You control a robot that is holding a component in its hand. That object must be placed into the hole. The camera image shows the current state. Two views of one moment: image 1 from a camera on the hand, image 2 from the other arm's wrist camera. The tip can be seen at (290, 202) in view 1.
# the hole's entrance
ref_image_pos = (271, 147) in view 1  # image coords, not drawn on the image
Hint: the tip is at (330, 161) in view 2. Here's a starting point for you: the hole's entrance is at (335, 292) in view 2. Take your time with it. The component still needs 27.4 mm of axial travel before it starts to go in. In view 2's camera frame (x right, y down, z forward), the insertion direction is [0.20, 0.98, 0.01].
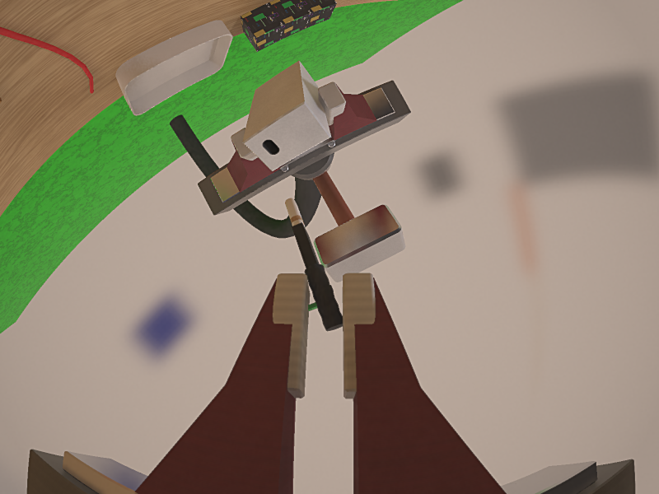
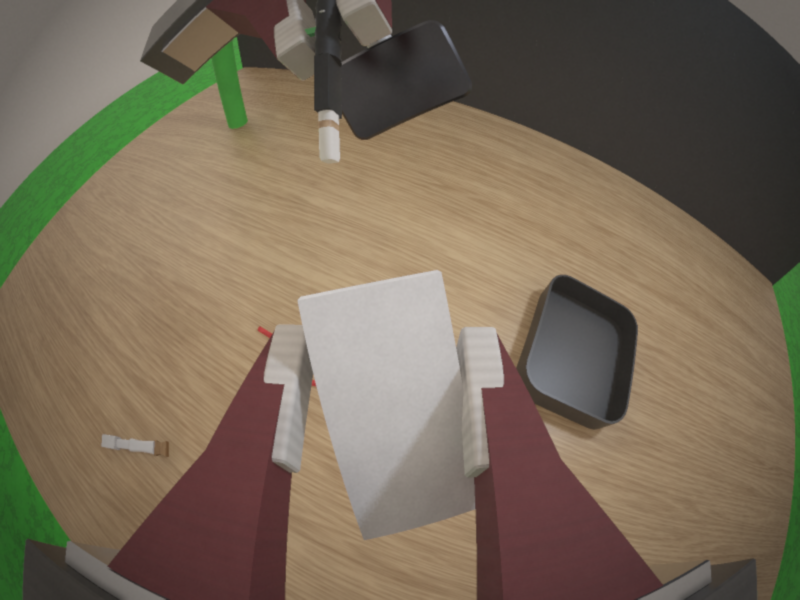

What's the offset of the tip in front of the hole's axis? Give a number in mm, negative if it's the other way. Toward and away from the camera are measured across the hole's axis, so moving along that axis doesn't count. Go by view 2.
6.8
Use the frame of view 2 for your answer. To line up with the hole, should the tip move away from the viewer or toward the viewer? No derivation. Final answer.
away
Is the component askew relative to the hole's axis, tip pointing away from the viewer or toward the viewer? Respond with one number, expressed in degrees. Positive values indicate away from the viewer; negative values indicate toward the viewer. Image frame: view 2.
15.4
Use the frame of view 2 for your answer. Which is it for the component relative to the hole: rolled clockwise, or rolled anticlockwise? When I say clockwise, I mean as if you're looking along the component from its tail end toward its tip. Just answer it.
clockwise
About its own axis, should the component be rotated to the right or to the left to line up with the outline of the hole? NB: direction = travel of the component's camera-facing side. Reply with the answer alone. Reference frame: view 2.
right
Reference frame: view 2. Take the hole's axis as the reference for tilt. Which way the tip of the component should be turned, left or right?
It should be turned to the right.
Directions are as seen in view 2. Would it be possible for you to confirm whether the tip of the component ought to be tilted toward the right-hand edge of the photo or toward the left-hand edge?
It ought to be tilted toward the right-hand edge.
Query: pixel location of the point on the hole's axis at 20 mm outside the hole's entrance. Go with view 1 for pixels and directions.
(269, 180)
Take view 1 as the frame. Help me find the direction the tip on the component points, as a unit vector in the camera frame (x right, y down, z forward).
[-0.34, -0.86, 0.38]
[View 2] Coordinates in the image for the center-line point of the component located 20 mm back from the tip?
(328, 77)
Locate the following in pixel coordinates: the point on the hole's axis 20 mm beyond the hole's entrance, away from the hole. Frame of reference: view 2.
(320, 205)
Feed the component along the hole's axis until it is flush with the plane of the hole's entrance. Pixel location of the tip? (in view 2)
(352, 287)
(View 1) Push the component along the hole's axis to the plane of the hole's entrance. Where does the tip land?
(288, 153)
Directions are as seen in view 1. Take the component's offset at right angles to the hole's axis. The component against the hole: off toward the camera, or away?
away
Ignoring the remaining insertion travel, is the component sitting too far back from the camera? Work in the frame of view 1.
Yes.
